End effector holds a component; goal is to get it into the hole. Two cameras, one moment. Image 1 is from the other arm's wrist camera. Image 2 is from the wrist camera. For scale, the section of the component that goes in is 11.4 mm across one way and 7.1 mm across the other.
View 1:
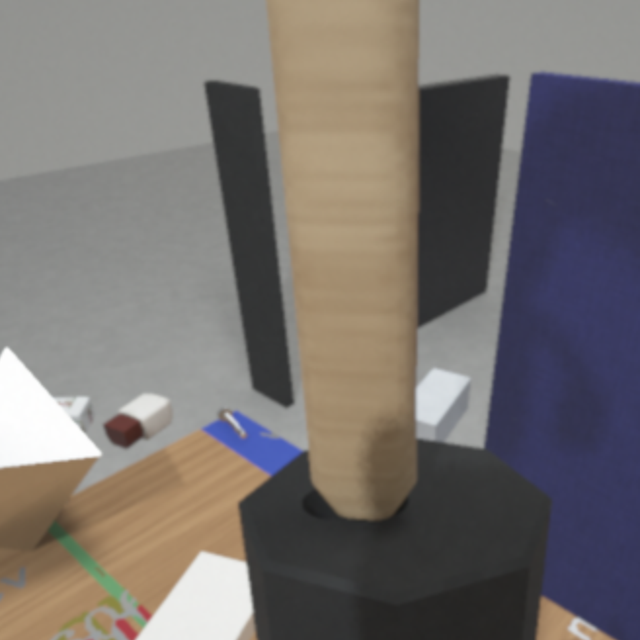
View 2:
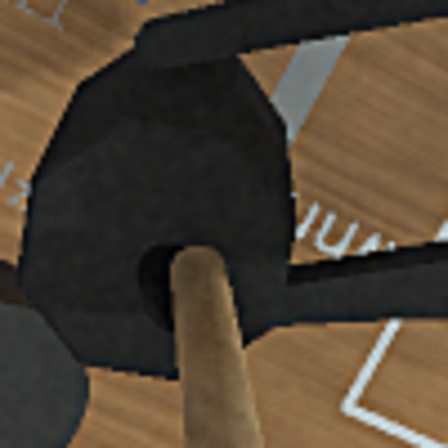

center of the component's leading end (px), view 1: (365,507)
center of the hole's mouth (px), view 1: (355,500)
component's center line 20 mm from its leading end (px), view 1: (357,335)
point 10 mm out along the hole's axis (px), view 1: (352,422)
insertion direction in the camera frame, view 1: [0.00, 0.91, 0.42]
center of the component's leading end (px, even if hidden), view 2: (197,276)
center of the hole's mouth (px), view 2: (172,288)
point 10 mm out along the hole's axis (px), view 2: (168,317)
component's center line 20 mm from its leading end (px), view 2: (206,335)
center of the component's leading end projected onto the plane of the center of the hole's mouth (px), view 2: (197,273)
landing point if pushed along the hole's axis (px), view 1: (365,517)

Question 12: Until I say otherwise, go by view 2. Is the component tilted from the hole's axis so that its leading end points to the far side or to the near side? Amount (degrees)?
1° to the far side

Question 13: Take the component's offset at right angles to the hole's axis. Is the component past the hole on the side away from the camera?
No

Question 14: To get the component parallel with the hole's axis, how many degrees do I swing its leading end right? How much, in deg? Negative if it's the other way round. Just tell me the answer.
5

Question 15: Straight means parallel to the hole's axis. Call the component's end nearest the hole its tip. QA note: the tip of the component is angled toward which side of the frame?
Left

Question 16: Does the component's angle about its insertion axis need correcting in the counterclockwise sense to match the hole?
Yes.

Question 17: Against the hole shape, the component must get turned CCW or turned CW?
CCW

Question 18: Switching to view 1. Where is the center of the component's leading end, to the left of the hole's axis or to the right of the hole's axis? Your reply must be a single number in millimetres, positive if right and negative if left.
1

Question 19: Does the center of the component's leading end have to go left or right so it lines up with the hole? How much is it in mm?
1 mm left
